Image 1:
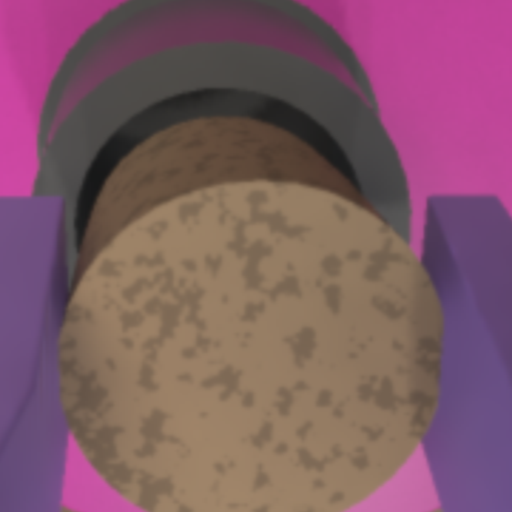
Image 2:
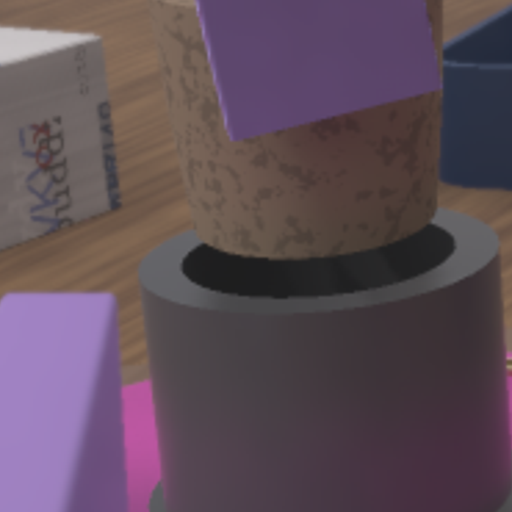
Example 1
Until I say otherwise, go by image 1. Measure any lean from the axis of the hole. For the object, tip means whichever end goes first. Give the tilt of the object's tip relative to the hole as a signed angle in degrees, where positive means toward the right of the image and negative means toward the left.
-3°

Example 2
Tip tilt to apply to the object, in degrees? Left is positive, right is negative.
-3°

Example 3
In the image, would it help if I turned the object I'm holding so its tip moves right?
Yes
